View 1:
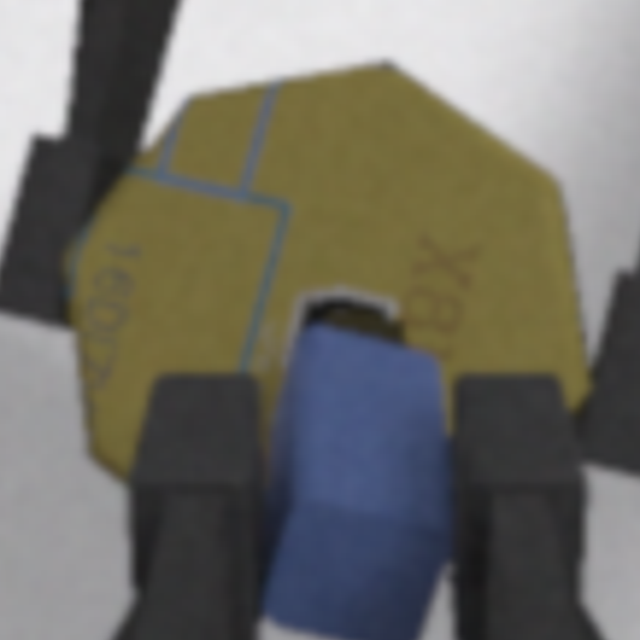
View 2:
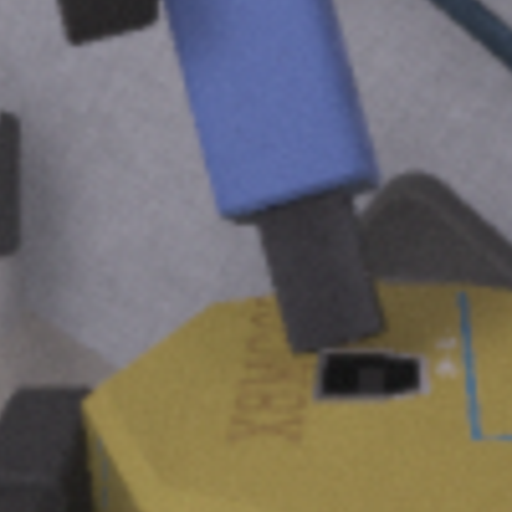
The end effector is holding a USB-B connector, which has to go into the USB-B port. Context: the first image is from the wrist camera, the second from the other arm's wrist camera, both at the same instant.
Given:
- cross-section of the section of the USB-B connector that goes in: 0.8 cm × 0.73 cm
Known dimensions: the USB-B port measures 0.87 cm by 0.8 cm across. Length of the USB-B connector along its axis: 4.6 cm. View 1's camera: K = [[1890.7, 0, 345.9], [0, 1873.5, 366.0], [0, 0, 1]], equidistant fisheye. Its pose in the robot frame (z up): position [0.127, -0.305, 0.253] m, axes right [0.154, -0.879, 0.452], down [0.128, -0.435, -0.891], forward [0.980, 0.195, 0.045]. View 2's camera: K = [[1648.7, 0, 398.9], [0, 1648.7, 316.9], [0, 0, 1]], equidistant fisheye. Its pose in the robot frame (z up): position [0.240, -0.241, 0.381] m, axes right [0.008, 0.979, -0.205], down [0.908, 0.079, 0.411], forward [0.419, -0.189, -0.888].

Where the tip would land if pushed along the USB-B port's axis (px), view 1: (359, 352)
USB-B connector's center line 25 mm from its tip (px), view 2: (264, 54)
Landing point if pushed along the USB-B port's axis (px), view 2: (343, 373)
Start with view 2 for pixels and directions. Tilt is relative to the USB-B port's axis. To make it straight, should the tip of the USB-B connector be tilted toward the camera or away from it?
The tip should be tilted 24.9° away from the camera.
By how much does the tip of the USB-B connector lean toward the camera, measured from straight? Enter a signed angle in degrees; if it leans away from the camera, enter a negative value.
24.9°
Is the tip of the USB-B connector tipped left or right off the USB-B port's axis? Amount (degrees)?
Right, 14.6°
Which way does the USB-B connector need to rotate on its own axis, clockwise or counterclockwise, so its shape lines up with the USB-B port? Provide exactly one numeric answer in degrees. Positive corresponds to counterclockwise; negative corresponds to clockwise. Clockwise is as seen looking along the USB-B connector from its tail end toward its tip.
2.9
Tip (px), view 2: (342, 344)
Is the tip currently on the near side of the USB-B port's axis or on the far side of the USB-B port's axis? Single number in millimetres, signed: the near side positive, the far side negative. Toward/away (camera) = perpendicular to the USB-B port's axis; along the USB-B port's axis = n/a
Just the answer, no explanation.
-1
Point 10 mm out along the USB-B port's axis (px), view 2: (370, 261)
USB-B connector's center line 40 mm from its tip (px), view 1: (356, 544)
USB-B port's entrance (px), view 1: (337, 341)
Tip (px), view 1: (355, 349)
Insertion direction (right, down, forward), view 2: [0.00, 0.92, 0.38]
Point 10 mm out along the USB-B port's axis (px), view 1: (317, 329)
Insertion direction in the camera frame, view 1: [0.17, 0.09, 0.98]
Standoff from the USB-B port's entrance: 3 mm
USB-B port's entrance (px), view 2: (371, 375)
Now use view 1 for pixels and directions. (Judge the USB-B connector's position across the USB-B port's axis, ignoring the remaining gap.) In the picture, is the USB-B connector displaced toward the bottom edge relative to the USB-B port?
Yes
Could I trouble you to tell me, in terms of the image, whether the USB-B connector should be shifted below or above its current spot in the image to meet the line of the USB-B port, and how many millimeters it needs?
Above, 1 mm
